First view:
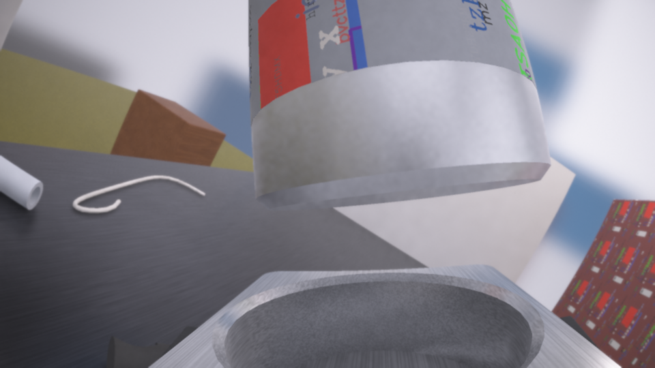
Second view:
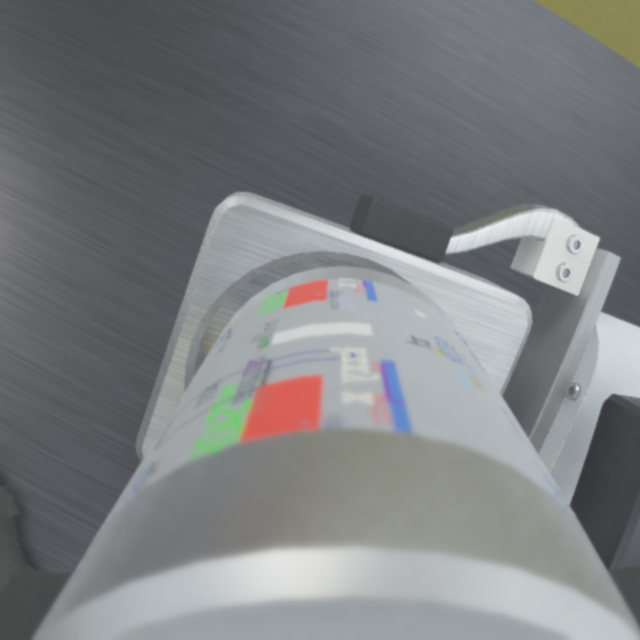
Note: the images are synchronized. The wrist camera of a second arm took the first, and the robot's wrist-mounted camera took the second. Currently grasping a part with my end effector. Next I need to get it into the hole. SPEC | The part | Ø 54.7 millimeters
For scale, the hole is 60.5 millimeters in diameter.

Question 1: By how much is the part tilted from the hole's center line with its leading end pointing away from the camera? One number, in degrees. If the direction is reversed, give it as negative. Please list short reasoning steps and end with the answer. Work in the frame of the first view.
If it were straight, the part would be seen about 87° from end-on
It's seen about 92° from end-on
Its tail end leans 92 - 87 = 5° farther from the camera, so its leading end points closer to the camera
Final answer: -5
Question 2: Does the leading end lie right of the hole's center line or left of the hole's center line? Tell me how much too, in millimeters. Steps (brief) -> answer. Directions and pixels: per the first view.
Leading end at (405, 197), hole at (378, 315)
Gap along the axis ≈ 23.3 mm
Pushed straight in, it lands at (406, 314)
Its miss has a component of 28.6 px right
Scale that way ≈ 5.02 px/mm
Offset = 28.6 / 5.02 = 5.7 mm
Final answer: Right, 5.7 mm
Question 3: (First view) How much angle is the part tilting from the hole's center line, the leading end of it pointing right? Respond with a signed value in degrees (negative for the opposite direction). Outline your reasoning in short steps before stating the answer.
Leading end at (405, 197)
30 mm back along its center line: (385, 51)
If it were straight, that would be at (394, 45)
The difference has a component of 9.4 px left
At about 4.93 px/mm, that's 9.4 / 4.93 = 1.9 mm
Its tail end leans asin(1.9 / 30) = 4° that way, so its leading end points right
Final answer: 4
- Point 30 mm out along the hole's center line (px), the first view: (373, 163)
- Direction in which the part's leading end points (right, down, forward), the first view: [0.09, 0.99, -0.09]
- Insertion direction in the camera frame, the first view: [0.05, 1.00, 0.01]
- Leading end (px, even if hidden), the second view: (340, 397)
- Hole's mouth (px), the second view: (320, 386)
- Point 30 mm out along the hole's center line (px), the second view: (333, 435)
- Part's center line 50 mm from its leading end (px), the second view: (340, 528)
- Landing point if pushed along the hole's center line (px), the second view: (328, 364)
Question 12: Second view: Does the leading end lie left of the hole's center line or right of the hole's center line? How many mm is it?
Right, 3.5 mm
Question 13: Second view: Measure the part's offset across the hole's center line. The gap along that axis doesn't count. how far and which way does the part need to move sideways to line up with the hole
3.5 mm left
